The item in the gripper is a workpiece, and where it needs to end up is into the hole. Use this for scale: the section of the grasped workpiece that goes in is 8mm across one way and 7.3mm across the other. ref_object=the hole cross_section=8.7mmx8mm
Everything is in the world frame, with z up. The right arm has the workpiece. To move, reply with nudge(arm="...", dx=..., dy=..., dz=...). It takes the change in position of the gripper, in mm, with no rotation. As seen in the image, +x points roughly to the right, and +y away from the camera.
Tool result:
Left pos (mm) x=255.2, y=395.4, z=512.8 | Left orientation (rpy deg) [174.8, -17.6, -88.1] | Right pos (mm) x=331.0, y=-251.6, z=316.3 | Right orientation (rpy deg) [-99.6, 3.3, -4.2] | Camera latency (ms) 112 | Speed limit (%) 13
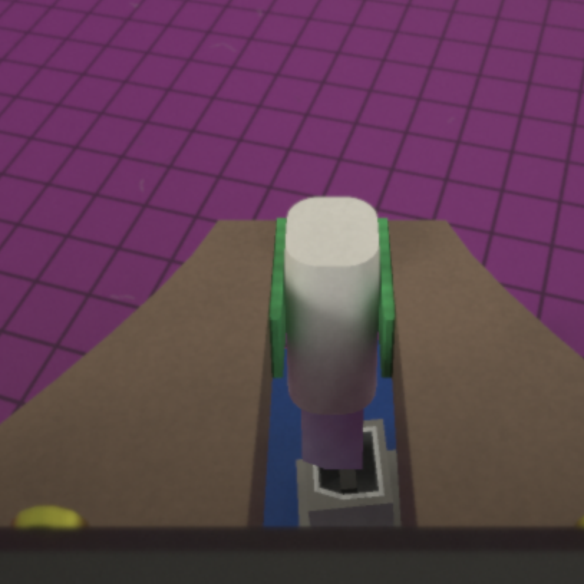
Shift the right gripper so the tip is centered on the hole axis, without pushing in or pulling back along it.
nudge(arm="right", dx=1.5, dy=3.9, dz=0.0)
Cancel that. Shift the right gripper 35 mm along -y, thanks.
nudge(arm="right", dx=0.0, dy=-35.0, dz=0.0)
